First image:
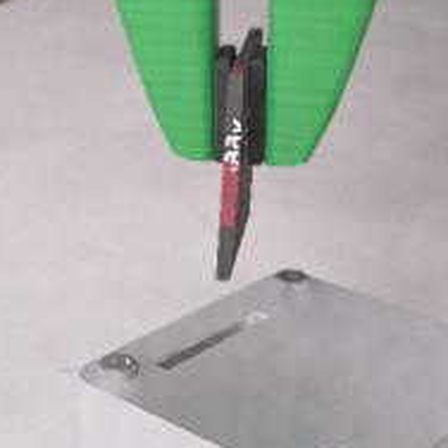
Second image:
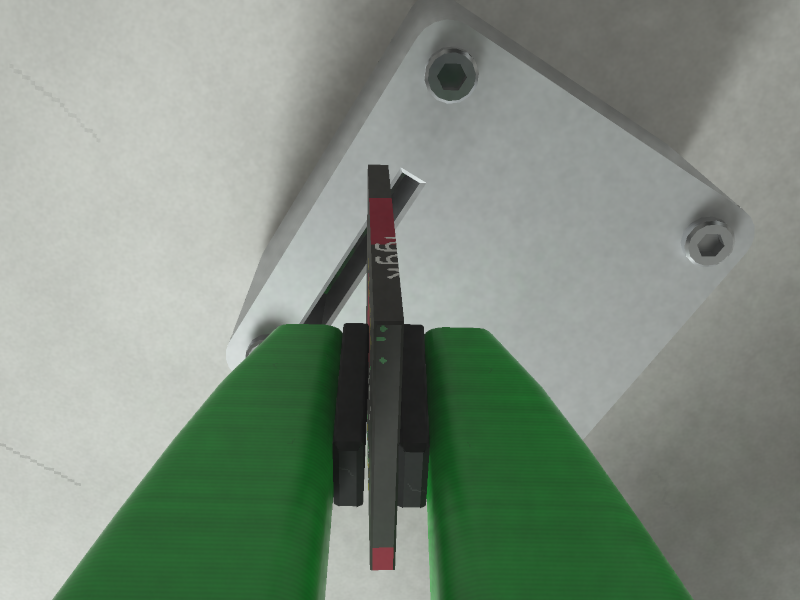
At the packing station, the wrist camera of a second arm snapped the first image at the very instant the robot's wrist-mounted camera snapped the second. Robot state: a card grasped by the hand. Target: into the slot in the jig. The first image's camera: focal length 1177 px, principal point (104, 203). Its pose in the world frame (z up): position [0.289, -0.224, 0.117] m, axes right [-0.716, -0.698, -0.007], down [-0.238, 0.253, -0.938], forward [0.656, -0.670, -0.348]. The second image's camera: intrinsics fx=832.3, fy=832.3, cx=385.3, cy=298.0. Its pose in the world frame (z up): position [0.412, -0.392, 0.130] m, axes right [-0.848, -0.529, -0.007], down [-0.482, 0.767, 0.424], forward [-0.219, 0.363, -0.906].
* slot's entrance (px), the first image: (212, 338)
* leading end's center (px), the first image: (233, 246)
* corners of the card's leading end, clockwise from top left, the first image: (236, 214), (249, 216), (229, 282), (215, 281)
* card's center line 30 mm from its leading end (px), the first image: (246, 62)
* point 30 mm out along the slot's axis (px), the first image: (217, 156)
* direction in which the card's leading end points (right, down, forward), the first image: [-0.02, 0.91, 0.42]
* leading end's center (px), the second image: (376, 268)
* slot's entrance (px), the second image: (359, 257)
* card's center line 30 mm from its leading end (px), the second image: (384, 441)
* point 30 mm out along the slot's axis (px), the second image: (347, 378)
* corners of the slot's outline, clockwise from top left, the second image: (402, 173), (420, 184), (319, 334), (302, 325)
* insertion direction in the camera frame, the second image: [0.01, -0.42, 0.91]
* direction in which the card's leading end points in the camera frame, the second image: [-0.03, -0.48, 0.87]
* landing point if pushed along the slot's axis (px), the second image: (378, 224)
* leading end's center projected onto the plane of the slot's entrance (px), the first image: (230, 327)
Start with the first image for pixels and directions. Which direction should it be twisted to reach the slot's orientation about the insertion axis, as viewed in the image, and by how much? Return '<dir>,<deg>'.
clockwise,31
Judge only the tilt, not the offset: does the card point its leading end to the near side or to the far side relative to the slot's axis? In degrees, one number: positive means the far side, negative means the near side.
4
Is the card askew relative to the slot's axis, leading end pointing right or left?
left
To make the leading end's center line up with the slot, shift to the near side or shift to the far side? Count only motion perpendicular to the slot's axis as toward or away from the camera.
near side
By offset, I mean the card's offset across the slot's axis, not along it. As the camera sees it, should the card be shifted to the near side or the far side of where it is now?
the near side
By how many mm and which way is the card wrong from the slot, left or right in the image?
3 mm right
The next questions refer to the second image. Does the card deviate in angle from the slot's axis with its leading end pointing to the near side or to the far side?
near side
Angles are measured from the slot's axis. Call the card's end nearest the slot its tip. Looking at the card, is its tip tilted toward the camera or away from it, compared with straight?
toward
